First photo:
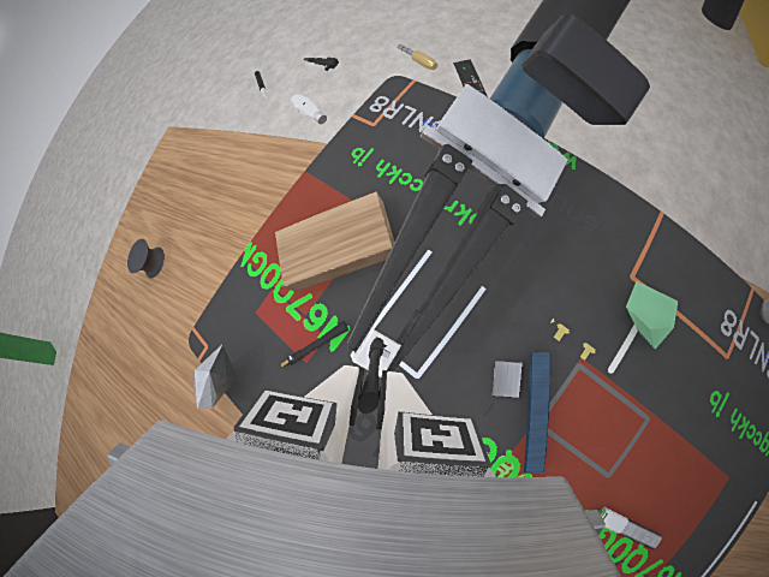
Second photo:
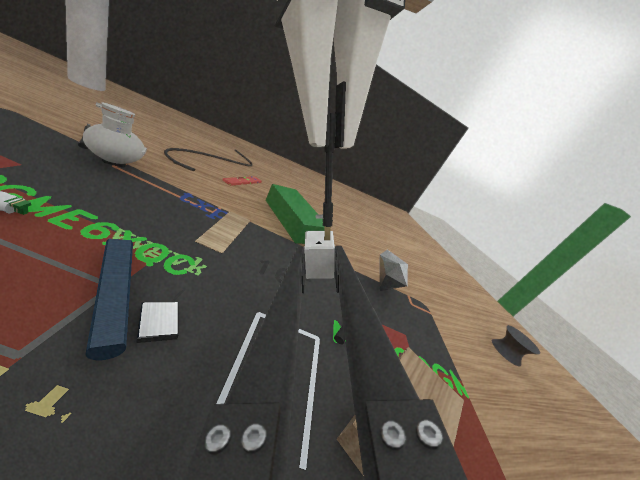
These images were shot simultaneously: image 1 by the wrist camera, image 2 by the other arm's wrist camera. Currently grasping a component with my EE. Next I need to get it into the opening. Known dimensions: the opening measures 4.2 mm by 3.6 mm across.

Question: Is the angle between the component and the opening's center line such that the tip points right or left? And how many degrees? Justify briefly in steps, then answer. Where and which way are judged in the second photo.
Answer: Tip at (327, 239)
50 mm back along its center line: (329, 149)
If it were straight, that would be at (327, 151)
The difference has a component of 3.1 px right
At about 1.97 px/mm, that's 3.1 / 1.97 = 1.6 mm
Its tail end leans asin(1.6 / 50) = 2° that way, so its tip points left
Answer: Left, 2°
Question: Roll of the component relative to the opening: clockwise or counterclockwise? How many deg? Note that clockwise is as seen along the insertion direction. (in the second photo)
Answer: Unclear from this view: probably between 15° clockwise and 26° counterclockwise. I'd look again from closer, or from another side.
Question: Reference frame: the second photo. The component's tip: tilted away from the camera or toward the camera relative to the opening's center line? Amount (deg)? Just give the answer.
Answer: Toward, 17°
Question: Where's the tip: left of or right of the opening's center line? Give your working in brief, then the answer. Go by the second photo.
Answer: Tip at (327, 239), opening at (318, 242)
Gap along the axis ≈ 3.2 mm
Pushed straight in, it lands at (327, 244)
Its miss has a component of 8.3 px right
Scale that way ≈ 1.67 px/mm
Offset = 8.3 / 1.67 = 5.0 mm
Answer: Right
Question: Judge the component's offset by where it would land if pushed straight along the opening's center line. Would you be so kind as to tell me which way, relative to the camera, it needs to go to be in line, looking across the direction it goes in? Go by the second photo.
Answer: Away from the camera
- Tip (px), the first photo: (377, 338)
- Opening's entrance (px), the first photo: (383, 346)
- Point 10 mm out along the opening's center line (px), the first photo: (386, 348)
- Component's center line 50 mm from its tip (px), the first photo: (371, 381)
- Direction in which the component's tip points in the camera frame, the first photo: [0.03, -0.19, 0.98]
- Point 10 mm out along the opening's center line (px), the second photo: (318, 228)
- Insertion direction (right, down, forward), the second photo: [0.02, 0.84, 0.54]
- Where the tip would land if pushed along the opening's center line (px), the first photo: (377, 338)
